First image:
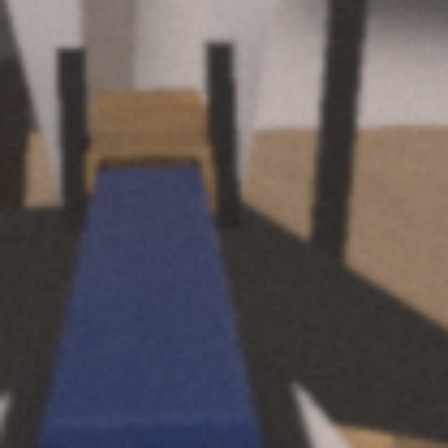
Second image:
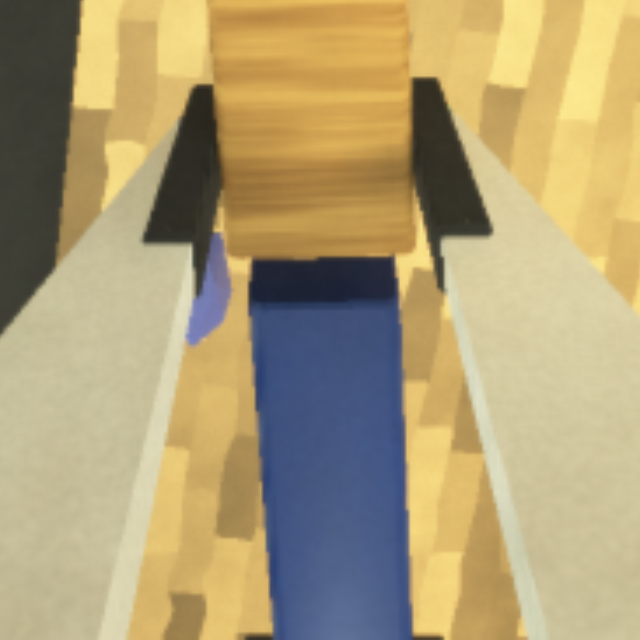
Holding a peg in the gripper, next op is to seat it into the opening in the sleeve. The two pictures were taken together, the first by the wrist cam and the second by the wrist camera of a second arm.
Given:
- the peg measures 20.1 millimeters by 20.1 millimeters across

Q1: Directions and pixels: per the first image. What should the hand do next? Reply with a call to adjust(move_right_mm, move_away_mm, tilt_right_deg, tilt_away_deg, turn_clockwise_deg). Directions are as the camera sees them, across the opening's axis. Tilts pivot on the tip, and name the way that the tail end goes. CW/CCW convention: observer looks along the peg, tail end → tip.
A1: adjust(0.0, 0.0, 0, 0, 0)
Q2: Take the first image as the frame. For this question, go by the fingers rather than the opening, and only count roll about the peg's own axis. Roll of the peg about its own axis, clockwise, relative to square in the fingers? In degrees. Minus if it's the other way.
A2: 0
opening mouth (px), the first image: (150, 208)
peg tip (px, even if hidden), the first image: (150, 220)
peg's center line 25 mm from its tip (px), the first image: (151, 263)
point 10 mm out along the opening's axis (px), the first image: (150, 223)
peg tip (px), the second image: (322, 250)
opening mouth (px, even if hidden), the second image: (319, 197)
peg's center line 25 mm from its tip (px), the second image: (330, 403)
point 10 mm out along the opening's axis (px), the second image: (322, 261)
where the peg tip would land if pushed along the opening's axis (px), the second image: (319, 197)
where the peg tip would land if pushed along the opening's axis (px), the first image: (150, 208)
